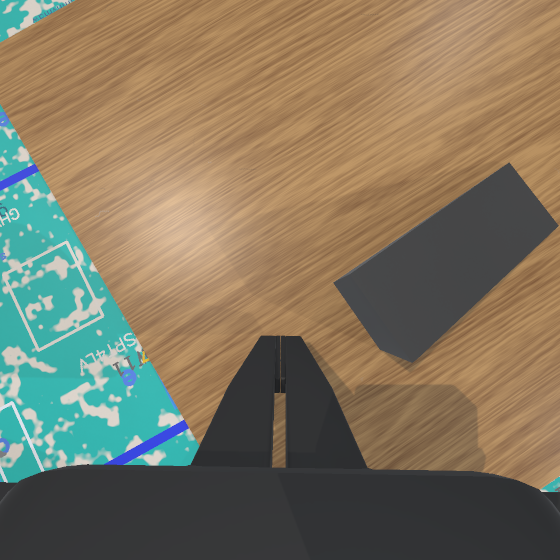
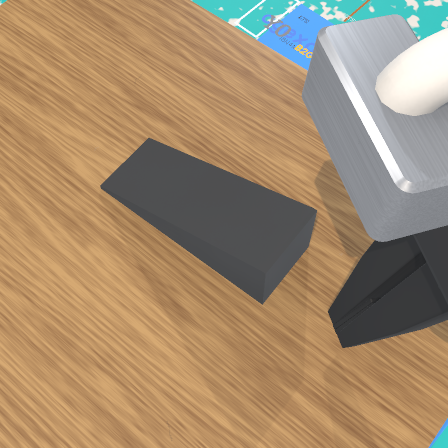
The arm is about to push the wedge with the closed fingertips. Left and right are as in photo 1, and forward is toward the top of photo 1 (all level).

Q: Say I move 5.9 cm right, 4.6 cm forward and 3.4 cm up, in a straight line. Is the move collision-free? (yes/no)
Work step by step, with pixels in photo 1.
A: Path of the gripper's tip: (280, 342) to (445, 221)
Height above the table: 1.1 cm to 4.5 cm
After 3.1 cm, a finger hits the wedge at (357, 296).
Answer: no
